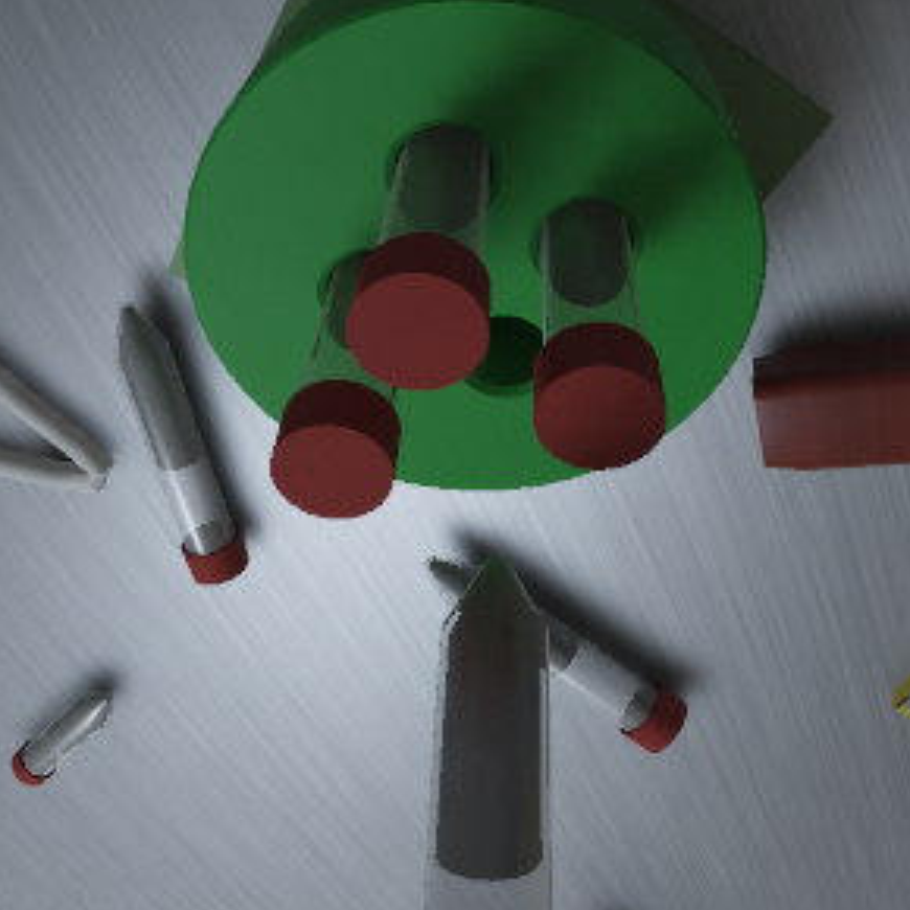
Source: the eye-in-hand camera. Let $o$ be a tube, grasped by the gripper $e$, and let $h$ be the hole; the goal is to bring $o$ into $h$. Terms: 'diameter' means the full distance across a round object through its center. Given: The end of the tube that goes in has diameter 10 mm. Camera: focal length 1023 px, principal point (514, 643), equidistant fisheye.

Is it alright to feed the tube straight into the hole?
Yes. It's lined up and straight, so guide it straight in.
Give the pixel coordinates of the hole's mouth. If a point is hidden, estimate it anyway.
(505, 356)
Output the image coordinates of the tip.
(496, 564)
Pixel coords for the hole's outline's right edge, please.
(549, 358)
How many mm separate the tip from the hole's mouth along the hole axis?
35.0 mm
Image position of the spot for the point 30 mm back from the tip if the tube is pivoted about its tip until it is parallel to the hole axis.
(488, 838)
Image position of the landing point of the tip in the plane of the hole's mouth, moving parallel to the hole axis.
(504, 357)
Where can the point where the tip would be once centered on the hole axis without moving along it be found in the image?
(498, 563)
